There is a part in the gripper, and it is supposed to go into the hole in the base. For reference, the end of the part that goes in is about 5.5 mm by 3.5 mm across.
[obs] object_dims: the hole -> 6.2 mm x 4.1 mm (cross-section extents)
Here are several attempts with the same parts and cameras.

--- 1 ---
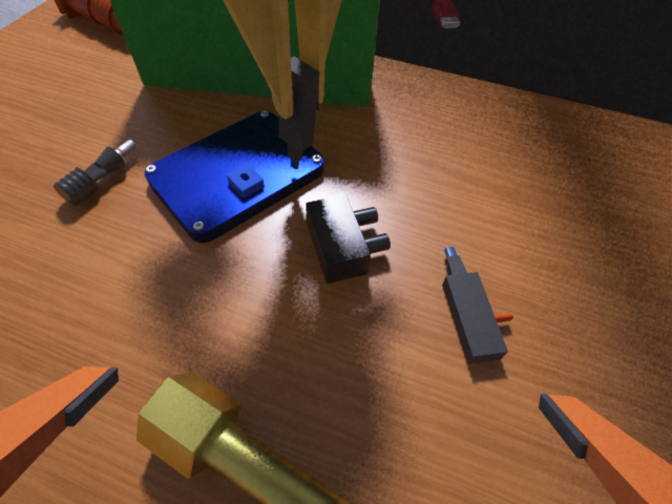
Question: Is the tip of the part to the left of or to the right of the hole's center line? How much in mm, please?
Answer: 28.0 mm right
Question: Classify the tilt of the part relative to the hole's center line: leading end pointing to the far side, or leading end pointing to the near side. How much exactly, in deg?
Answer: 1° to the near side
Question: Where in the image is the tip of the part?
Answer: [294, 166]

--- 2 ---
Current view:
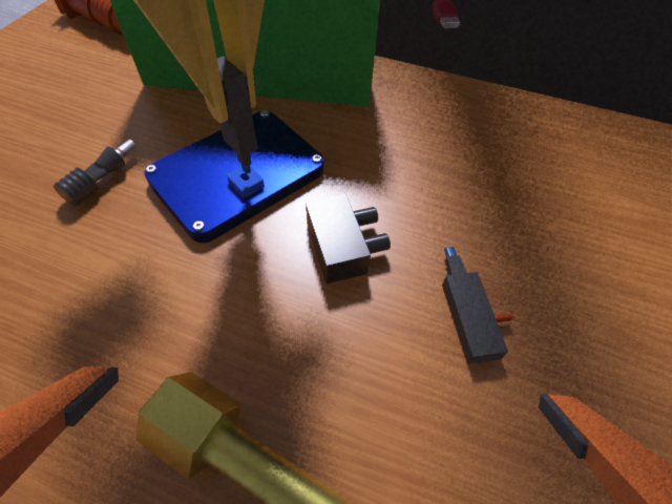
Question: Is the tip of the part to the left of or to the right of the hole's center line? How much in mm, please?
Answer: 1.7 mm right
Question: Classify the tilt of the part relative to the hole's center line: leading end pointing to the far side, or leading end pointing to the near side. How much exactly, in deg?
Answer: 0°
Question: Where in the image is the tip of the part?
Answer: [246, 170]

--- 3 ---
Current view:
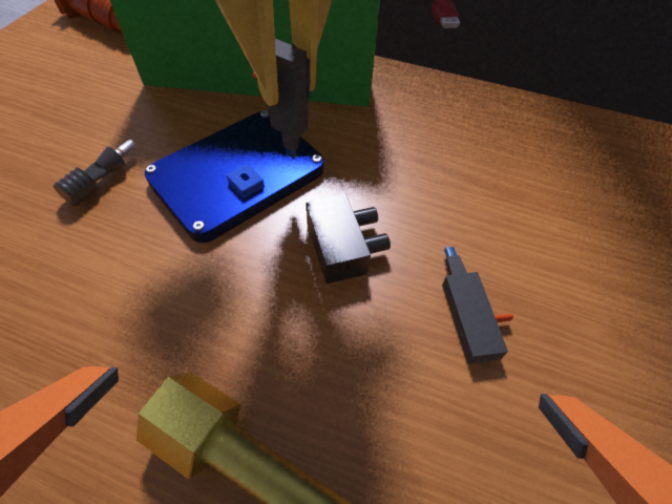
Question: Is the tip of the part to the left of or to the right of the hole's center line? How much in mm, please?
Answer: 26.8 mm right
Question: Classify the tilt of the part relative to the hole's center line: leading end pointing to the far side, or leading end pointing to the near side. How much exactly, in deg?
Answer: 1° to the far side
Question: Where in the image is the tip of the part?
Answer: [291, 155]

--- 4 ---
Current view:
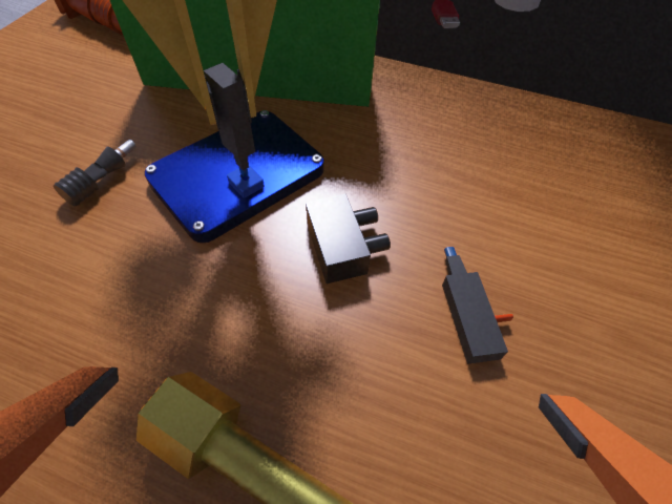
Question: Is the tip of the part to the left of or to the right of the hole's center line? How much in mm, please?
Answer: 0.1 mm right
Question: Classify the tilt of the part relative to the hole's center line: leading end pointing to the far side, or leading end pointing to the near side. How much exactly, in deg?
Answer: 0°
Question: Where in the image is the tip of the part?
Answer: [244, 173]

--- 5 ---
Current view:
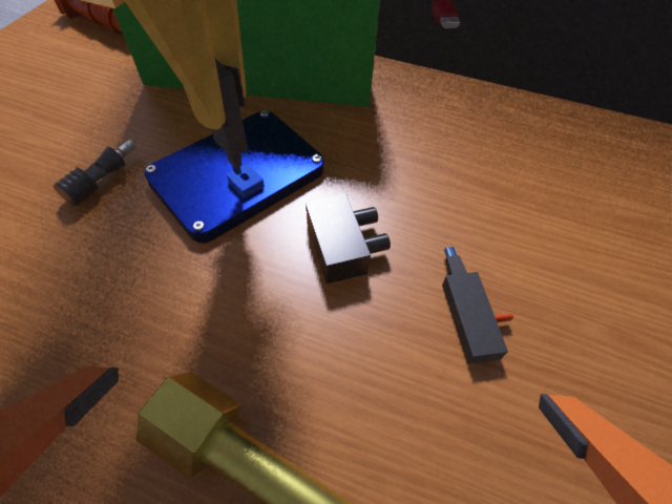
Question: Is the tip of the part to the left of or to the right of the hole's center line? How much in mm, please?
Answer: 3.2 mm left
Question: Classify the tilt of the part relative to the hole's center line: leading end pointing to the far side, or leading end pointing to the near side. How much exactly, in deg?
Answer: 0°
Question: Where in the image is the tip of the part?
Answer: [237, 171]

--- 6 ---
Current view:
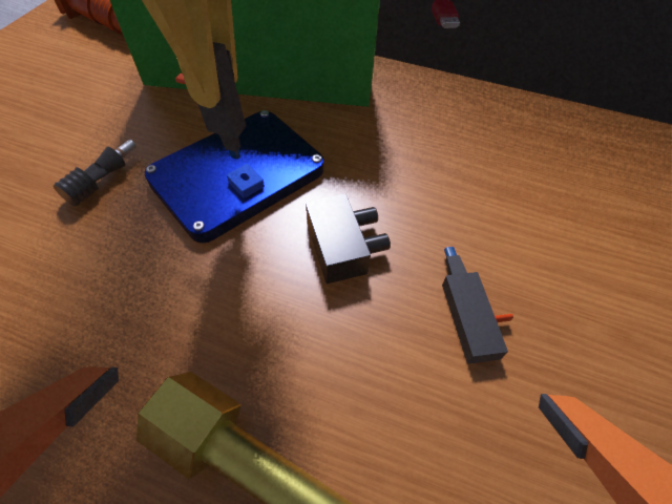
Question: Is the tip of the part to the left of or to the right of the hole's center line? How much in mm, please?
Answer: 2.3 mm left
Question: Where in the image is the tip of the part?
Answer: [235, 156]

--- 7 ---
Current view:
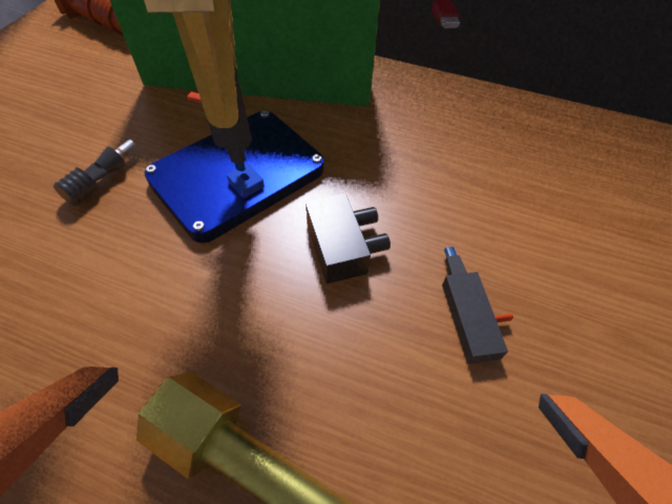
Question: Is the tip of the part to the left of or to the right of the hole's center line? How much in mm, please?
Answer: 1.2 mm left
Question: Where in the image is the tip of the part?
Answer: [240, 168]

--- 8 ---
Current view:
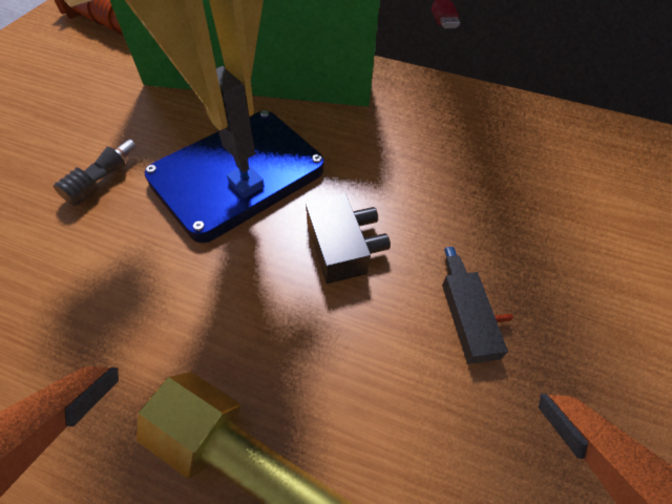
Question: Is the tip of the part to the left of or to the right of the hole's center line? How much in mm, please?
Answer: 0.0 mm
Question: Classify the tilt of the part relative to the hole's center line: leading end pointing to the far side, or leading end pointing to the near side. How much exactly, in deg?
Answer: 0°
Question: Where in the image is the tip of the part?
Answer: [244, 175]
